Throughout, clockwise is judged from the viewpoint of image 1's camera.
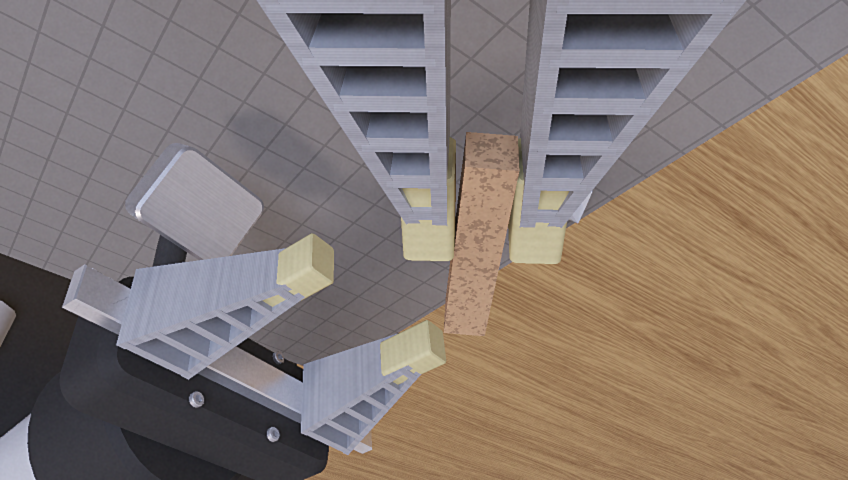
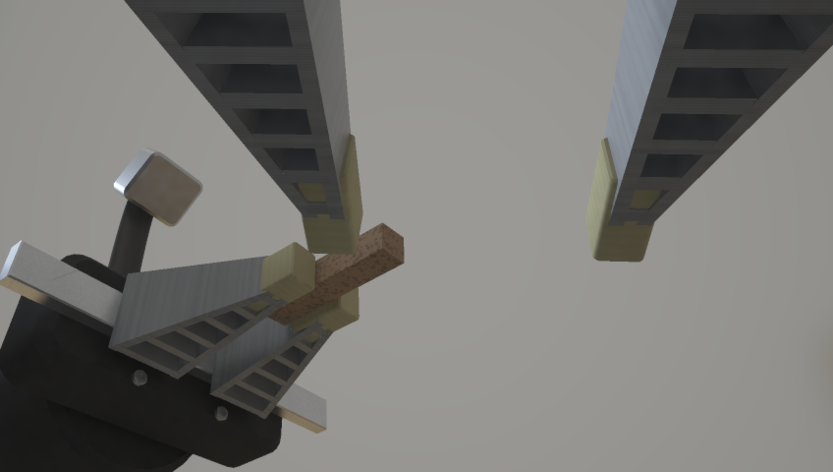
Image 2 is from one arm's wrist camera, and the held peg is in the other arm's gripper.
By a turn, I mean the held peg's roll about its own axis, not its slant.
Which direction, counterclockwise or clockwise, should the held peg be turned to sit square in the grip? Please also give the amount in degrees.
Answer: Counterclockwise, 0.2 degrees
